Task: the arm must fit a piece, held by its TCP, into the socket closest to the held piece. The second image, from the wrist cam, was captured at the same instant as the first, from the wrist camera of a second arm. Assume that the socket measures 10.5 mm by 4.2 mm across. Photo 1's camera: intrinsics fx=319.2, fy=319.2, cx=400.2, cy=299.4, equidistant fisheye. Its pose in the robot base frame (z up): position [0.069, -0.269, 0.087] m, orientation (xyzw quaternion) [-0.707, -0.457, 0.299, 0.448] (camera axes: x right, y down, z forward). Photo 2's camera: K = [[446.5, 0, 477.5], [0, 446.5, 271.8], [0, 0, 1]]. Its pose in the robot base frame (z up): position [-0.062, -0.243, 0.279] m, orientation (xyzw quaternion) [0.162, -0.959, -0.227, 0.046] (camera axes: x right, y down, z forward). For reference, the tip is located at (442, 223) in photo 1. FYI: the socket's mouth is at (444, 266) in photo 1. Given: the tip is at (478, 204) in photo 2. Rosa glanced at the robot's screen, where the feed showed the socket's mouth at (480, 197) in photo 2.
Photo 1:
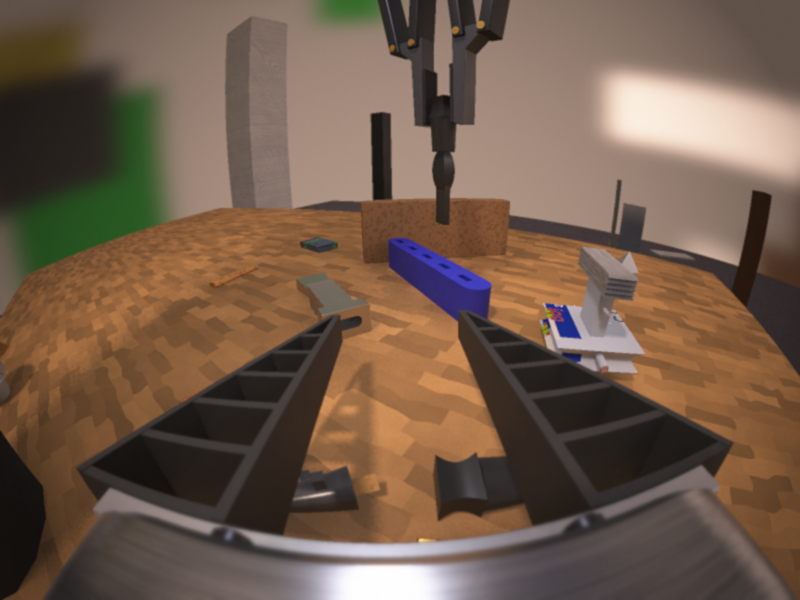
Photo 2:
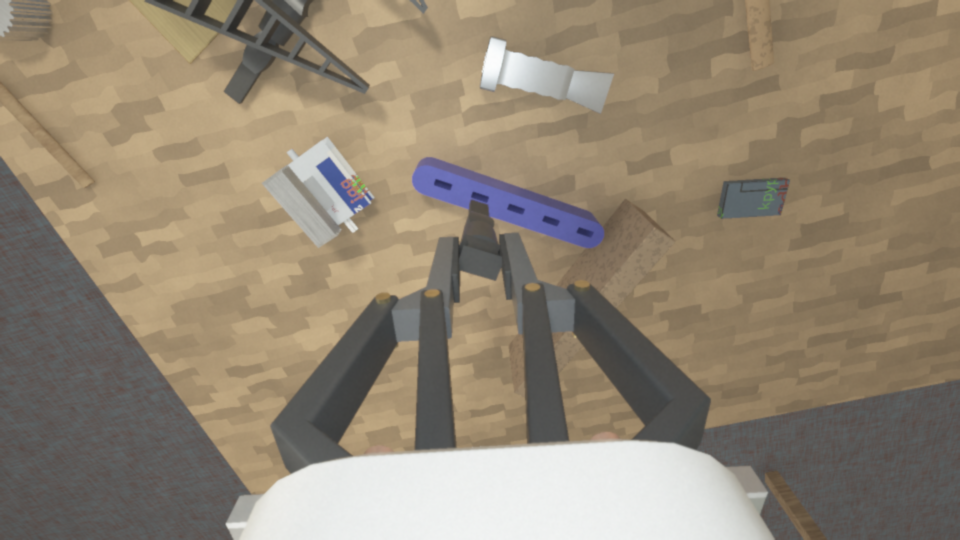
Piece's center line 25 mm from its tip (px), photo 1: (443, 181)
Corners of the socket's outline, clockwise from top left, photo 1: (437, 264), (442, 263), (451, 268), (445, 269)
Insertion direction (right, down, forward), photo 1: [0.01, 0.91, 0.42]
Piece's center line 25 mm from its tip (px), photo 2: (479, 220)
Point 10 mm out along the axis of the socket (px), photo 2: (480, 202)
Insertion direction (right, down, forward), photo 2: [-0.01, -0.45, 0.89]
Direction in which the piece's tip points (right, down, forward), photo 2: [-0.01, -0.44, 0.90]
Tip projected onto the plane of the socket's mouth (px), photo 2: (478, 189)
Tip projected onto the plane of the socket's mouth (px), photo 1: (441, 268)

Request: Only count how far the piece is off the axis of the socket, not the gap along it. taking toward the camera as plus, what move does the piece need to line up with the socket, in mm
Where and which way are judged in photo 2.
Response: -4.5 mm

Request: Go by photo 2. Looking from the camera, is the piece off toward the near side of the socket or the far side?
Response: Near side

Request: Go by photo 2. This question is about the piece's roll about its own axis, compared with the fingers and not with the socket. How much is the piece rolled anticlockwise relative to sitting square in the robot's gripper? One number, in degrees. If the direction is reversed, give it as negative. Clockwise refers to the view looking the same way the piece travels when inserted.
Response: -21

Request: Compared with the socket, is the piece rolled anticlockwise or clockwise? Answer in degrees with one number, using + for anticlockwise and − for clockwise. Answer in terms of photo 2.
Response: 1

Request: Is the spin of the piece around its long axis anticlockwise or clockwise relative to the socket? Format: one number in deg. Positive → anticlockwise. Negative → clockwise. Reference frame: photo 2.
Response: 1

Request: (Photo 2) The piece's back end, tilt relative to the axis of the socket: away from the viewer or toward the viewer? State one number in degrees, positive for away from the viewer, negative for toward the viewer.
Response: -1
